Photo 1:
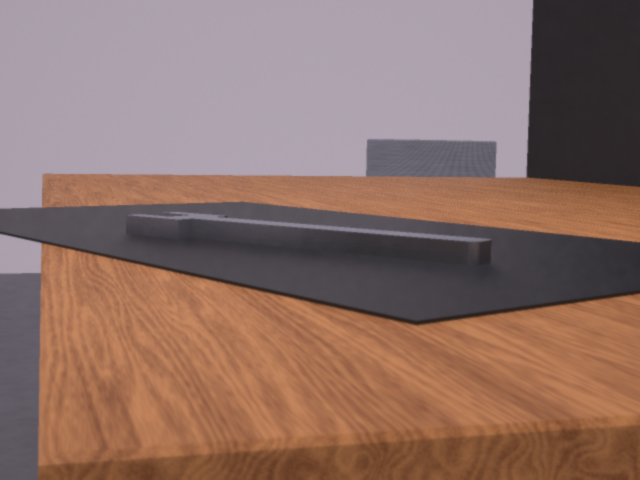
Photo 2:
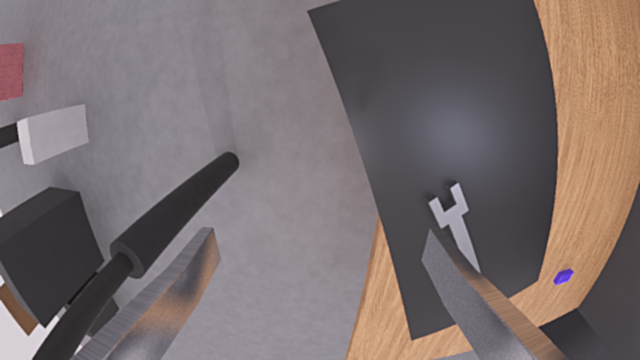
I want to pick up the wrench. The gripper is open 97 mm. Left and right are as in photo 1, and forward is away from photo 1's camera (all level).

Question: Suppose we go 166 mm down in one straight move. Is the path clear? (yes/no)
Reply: yes
